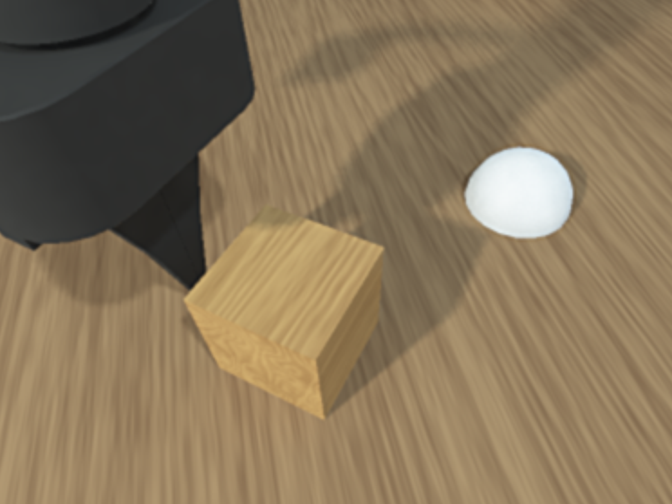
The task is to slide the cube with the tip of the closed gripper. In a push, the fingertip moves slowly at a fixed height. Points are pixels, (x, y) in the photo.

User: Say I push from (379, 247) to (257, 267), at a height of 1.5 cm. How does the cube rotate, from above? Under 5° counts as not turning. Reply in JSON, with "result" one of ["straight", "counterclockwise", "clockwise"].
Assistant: {"result": "counterclockwise"}

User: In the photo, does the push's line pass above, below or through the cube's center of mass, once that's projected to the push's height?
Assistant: Above it

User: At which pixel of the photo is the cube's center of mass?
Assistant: (295, 312)
